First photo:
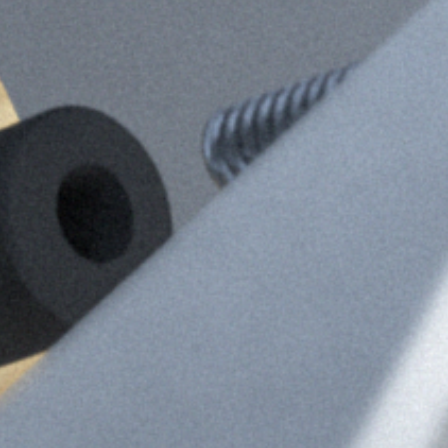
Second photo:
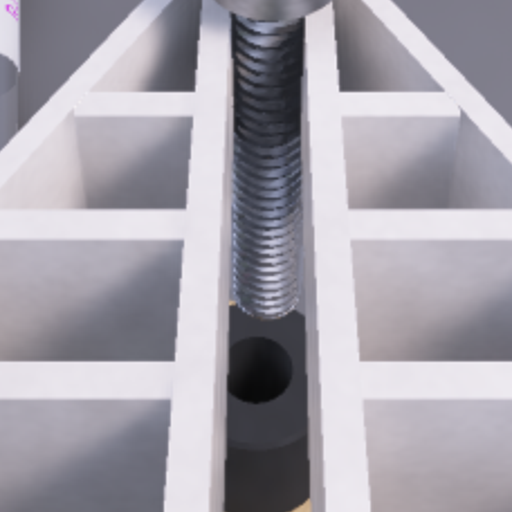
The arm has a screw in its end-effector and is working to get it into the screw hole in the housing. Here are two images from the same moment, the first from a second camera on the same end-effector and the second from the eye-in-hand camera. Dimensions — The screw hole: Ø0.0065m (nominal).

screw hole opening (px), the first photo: [96, 212]
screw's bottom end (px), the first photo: [231, 154]
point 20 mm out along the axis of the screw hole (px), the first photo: [351, 116]
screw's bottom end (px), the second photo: [266, 290]
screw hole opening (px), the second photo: [256, 369]
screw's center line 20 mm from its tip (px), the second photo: [269, 144]
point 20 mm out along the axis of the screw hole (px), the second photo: [255, 234]
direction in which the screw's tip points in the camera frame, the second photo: [-0.01, 0.74, 0.68]
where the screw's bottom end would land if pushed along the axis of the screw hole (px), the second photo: [266, 352]
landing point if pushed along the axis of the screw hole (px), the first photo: [113, 199]

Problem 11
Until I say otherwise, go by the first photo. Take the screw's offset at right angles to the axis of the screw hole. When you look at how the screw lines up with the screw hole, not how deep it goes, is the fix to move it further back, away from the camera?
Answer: No

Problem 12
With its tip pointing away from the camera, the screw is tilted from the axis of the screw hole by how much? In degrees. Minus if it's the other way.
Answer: 1.5
